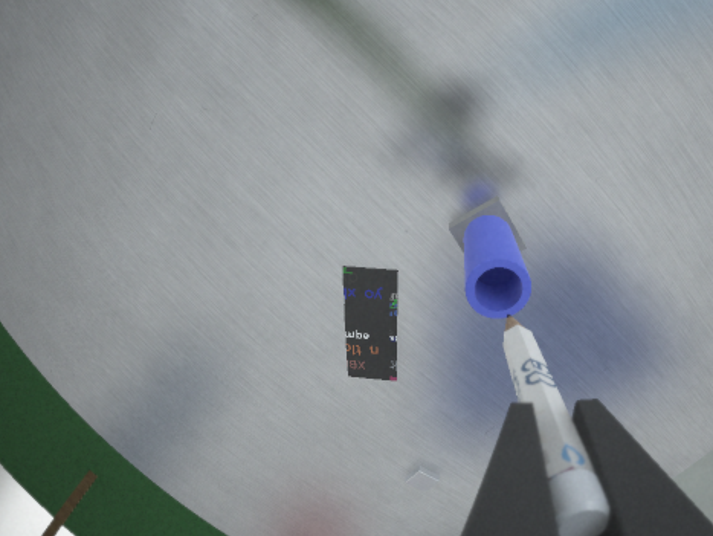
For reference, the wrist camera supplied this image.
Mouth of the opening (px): [498, 289]
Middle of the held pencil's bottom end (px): [508, 315]
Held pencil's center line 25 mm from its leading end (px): [518, 342]
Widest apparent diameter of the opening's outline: 48 px
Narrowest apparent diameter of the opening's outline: 43 px
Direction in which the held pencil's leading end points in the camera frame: [-0.03, -0.21, 0.98]
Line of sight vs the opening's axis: 25.0 degrees
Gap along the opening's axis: 7 mm
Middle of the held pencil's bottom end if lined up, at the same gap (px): [500, 298]
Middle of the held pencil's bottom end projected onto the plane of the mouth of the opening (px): [506, 306]
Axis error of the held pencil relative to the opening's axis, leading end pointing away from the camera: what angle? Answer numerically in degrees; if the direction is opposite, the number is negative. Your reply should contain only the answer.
7.6
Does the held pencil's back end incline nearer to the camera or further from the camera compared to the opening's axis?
Nearer
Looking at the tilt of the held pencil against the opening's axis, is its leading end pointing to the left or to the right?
Left
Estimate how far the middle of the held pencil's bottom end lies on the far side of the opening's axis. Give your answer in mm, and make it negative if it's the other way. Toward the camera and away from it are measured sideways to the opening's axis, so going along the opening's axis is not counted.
7
